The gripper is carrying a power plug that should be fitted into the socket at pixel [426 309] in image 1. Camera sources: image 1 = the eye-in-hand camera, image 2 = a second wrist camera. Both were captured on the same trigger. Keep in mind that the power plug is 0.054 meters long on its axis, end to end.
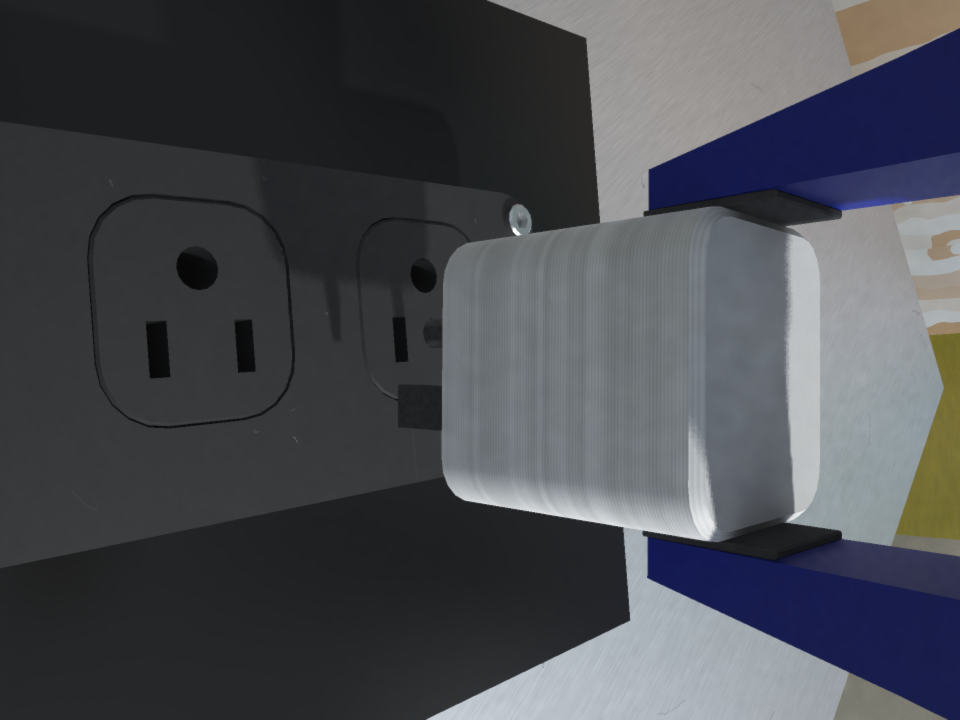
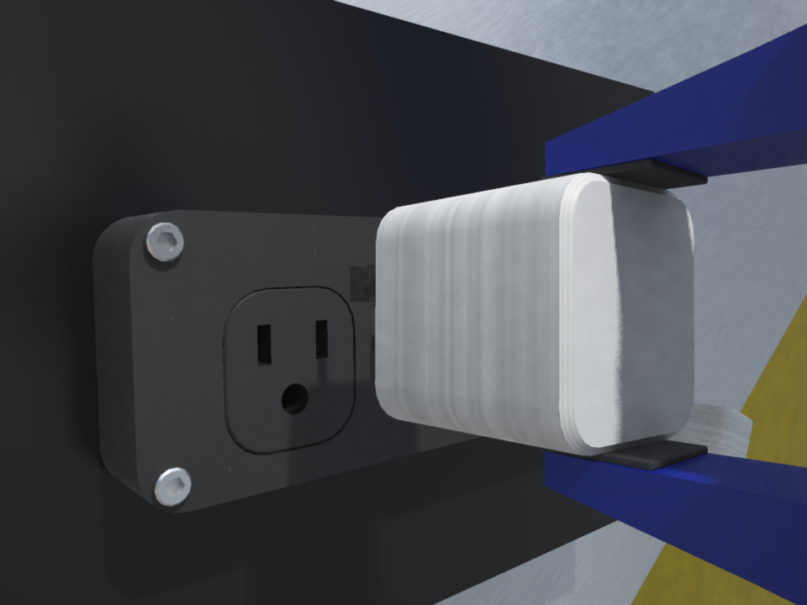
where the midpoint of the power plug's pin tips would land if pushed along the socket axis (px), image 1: (381, 374)
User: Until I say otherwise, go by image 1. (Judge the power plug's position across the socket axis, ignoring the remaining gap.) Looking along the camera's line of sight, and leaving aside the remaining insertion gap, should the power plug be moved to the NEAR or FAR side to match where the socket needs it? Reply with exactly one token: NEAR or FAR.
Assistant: FAR
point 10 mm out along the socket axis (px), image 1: (466, 303)
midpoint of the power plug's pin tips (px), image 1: (432, 371)
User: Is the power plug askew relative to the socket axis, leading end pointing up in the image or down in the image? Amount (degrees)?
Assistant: 3.0° up
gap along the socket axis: 0.0127 m
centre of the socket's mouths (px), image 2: (294, 368)
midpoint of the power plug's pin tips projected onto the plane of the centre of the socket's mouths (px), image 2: (340, 309)
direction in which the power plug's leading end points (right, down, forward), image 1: [-0.71, 0.00, 0.70]
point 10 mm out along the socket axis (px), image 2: (323, 375)
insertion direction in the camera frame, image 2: [-0.64, -0.04, 0.76]
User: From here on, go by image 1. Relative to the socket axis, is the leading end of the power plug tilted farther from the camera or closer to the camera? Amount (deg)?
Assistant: 0.3° closer
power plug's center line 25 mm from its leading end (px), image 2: (476, 313)
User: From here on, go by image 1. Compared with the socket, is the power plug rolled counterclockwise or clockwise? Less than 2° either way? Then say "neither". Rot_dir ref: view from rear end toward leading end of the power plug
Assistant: clockwise
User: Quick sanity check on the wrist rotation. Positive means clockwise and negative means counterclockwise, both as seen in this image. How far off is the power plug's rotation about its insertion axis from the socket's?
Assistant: 3.7°
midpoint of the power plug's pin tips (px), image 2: (379, 312)
